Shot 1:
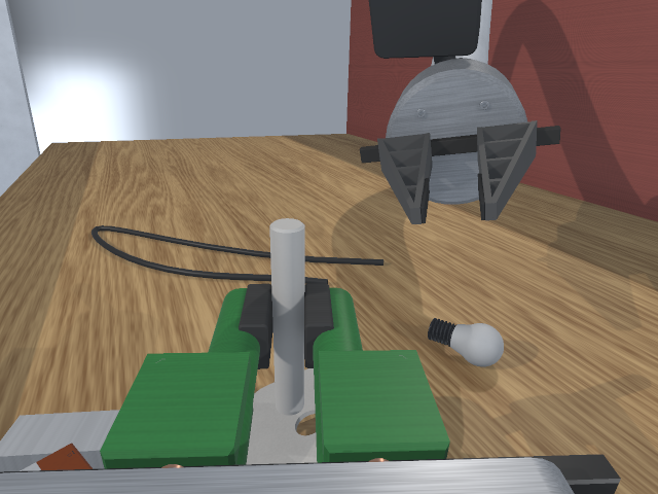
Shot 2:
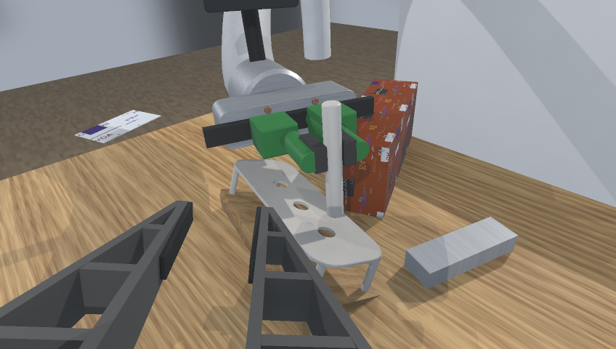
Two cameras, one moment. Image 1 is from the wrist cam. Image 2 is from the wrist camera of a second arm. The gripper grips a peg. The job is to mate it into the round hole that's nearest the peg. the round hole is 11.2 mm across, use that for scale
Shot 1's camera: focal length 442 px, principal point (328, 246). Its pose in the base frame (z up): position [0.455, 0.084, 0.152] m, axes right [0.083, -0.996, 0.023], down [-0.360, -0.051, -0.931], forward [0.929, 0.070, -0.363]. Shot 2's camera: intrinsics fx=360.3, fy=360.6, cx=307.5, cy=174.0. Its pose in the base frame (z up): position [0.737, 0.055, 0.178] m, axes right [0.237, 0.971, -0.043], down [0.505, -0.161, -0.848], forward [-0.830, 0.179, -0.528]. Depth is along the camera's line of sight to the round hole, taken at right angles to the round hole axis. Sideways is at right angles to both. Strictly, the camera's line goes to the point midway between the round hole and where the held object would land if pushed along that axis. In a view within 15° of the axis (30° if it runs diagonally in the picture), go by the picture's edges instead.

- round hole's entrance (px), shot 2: (326, 231)
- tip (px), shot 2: (335, 213)
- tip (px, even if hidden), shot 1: (289, 405)
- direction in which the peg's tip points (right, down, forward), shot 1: [-0.03, 0.91, 0.42]
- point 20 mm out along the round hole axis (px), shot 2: (335, 202)

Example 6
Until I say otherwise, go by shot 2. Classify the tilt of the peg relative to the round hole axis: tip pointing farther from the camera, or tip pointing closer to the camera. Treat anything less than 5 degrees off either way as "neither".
farther

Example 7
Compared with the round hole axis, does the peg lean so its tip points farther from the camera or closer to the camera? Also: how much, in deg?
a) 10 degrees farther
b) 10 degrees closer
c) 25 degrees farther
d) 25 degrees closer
a
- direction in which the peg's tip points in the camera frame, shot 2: [0.07, 0.88, 0.48]
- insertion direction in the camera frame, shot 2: [-0.24, 0.90, 0.37]

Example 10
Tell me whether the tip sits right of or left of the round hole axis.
right

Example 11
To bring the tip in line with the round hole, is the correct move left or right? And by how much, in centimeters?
left, 0.17 cm
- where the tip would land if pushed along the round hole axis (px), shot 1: (300, 429)
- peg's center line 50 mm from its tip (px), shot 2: (332, 135)
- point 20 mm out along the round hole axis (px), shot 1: (290, 381)
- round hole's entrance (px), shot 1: (309, 422)
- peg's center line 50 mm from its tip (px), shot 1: (288, 278)
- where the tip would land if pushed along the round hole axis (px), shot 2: (330, 230)

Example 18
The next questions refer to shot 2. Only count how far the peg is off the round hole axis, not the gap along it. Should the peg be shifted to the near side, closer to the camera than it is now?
Yes

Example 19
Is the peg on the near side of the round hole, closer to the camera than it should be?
No

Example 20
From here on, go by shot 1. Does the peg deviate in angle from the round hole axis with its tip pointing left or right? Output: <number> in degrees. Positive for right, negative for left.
-18

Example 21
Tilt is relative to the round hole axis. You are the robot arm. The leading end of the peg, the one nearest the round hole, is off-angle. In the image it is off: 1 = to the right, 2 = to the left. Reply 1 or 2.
2
